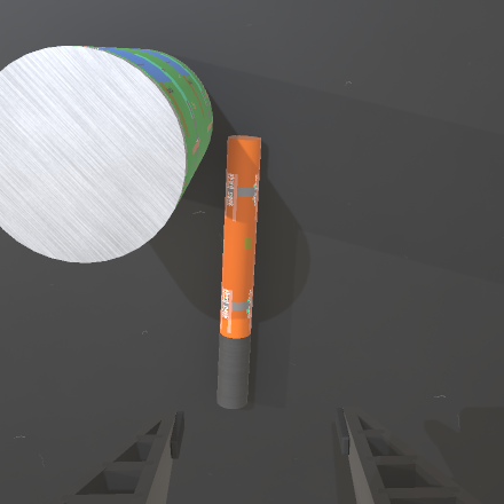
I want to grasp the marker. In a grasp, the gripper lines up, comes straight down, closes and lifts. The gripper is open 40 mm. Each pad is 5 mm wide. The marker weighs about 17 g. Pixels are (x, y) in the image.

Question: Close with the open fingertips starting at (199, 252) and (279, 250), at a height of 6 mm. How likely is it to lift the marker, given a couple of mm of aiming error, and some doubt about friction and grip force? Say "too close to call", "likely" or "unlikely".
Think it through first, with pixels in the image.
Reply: Way in: clear.
The fingers overlap it by 10 mm from their tips.
Width at the pads: 16 mm
Once gripped, the pads press on it about 5° from head-on.
Weight: about 17 g
Center of mass: (237, 277), 13 mm horizontally from the middle of where it's gripped
The pads can hold that.
Answer: likely
